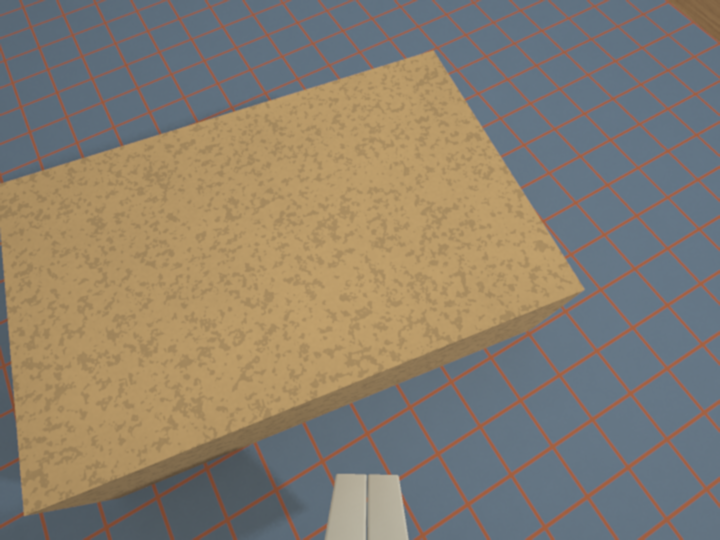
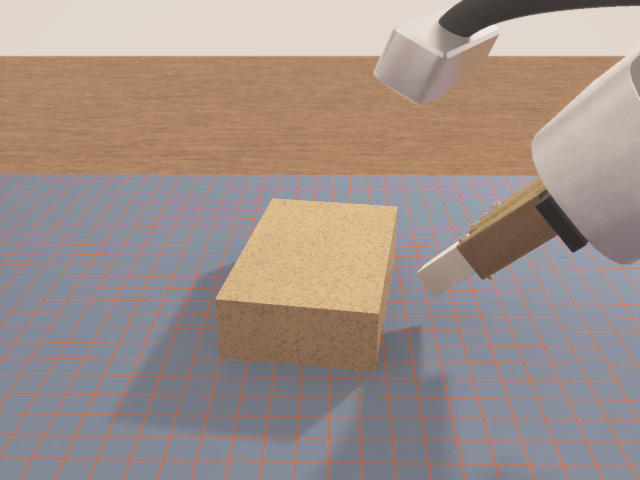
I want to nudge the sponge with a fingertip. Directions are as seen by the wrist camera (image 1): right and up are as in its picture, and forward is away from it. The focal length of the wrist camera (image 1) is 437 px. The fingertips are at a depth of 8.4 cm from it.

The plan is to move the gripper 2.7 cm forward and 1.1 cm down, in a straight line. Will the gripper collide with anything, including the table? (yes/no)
yes

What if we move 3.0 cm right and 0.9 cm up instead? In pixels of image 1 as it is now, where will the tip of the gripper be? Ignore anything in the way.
[524, 456]

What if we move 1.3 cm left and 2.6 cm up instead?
[300, 371]
